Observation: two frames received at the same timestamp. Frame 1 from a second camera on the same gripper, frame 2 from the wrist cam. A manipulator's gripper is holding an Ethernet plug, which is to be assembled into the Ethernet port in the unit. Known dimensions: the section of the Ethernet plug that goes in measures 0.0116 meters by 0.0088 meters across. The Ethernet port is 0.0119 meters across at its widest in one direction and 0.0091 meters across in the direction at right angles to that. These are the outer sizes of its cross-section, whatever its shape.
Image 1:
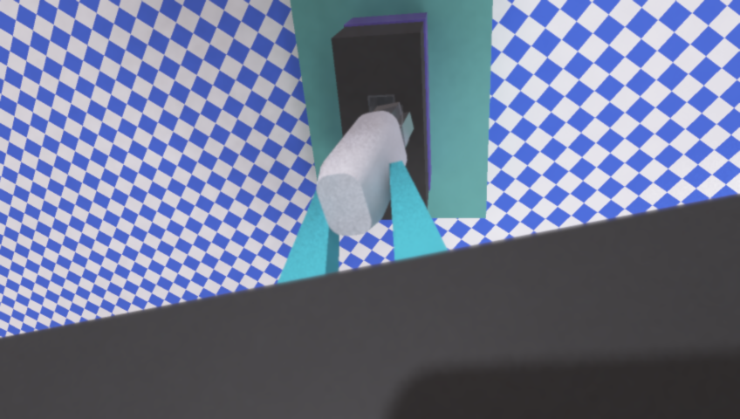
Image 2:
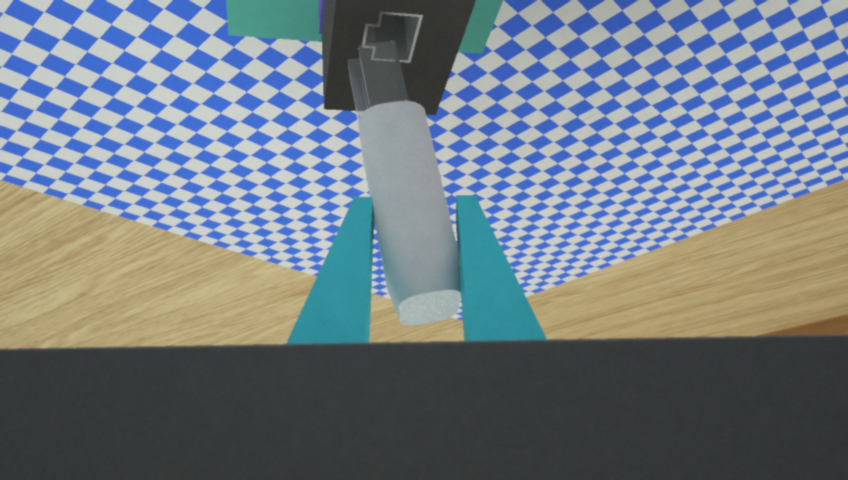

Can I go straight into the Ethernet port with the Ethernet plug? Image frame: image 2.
No. Tilt the Ethernet plug's back end 6.1 degrees left, pivoting on its tip. Twist it 10.5 degrees clockwise, as seen from its back end. Move the Ethernet plug 3.8 mm right and 0.8 mm to the far side. Then push it straight in.

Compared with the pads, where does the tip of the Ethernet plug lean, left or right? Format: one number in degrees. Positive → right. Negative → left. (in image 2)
-10.1

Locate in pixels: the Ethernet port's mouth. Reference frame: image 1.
(382, 116)

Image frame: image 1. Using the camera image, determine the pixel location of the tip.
(393, 123)

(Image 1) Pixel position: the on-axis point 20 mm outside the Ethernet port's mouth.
(373, 140)

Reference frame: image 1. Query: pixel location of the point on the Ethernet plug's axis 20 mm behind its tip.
(377, 150)

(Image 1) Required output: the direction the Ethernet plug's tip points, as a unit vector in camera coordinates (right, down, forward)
[0.24, -0.47, 0.85]

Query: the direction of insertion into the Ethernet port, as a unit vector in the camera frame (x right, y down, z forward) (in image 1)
[0.14, -0.47, 0.87]

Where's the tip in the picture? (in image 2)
(377, 63)

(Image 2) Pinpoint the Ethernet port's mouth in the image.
(395, 38)

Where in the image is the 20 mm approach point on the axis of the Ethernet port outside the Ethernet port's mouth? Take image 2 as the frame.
(403, 124)

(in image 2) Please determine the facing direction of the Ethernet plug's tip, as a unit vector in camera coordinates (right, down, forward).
[-0.19, -0.89, 0.42]

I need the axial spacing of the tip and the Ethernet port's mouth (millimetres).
6.5

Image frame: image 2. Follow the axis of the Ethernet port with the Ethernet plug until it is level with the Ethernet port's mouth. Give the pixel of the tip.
(375, 36)

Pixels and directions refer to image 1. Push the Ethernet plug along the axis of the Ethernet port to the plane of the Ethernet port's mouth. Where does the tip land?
(395, 116)
